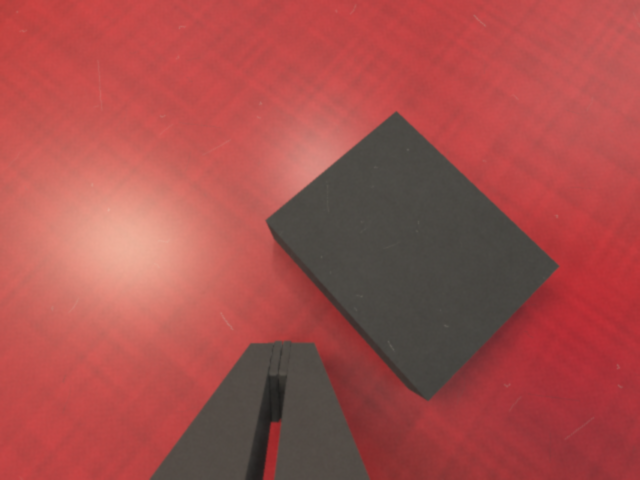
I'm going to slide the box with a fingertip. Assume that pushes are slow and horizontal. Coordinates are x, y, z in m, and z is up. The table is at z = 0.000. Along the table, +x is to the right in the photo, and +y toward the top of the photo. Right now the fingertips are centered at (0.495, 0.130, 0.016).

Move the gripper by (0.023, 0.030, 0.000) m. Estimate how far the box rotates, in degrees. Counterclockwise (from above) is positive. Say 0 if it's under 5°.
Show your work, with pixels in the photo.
The push goes from (283, 362) to (358, 265).
In the photo, it goes mostly up.
The center of mass is at (402, 251).
The push's line passes left of the center of mass.
Pushing up, left of the center of mass, turns it clockwise.
Answer: -9

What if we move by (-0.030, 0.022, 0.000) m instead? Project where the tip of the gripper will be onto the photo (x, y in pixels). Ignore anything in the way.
(189, 289)
